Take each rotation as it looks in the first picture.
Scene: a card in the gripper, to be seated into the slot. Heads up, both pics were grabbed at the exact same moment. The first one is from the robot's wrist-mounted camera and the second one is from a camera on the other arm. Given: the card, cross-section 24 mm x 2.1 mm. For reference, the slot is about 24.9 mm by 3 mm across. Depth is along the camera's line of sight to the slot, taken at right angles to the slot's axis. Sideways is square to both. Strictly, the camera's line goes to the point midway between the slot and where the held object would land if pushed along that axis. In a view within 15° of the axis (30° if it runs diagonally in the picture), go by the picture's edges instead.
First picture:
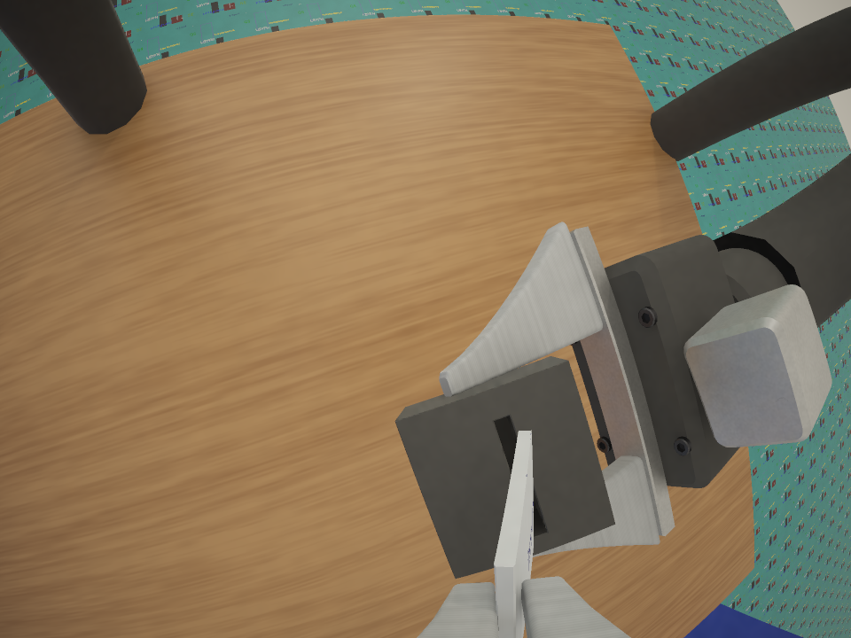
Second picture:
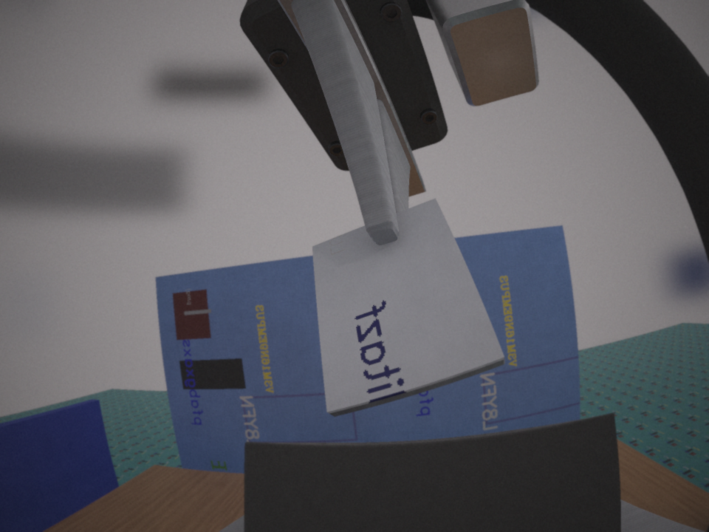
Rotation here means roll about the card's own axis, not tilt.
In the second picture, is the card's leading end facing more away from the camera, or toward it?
Toward
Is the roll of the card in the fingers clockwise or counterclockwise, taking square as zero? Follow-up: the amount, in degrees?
Counterclockwise, 2 degrees
